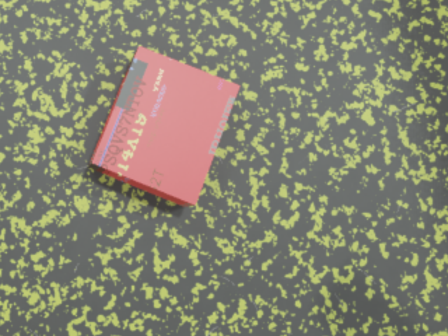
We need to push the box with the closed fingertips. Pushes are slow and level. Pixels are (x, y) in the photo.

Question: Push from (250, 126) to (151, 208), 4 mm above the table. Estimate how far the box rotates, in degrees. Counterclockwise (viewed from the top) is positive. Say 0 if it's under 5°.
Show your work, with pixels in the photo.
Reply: In the photo, it goes mostly left.
The center of mass is at (162, 127).
The push's line passes below the center of mass.
Pushing left, below the center of mass, turns it clockwise.
Answer: -25
